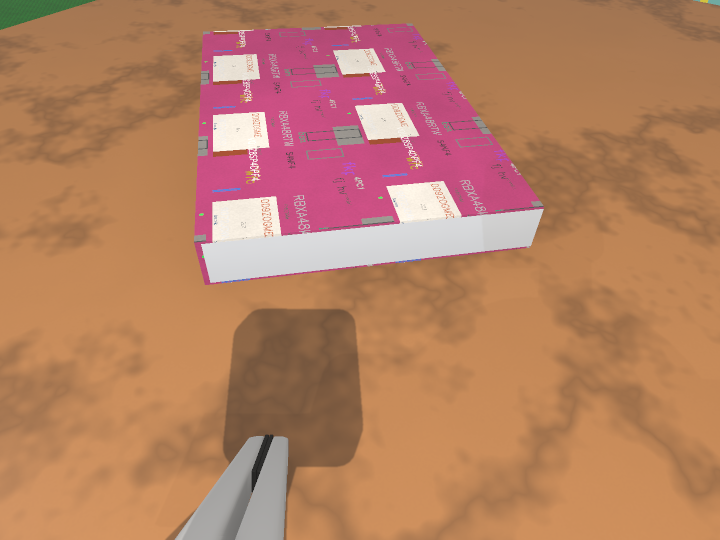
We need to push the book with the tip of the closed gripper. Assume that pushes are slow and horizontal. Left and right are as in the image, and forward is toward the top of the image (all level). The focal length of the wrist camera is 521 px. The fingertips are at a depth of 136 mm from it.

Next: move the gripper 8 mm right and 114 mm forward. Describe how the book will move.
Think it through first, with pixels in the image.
The push goes from [269, 443] to [321, 186].
In the image, it goes mostly up.
The center of mass is at [335, 119].
The push's line passes through the center of mass.
Pushing up, through the center of mass, slides it with almost no turn.
Answer: It slides along with almost no turn.
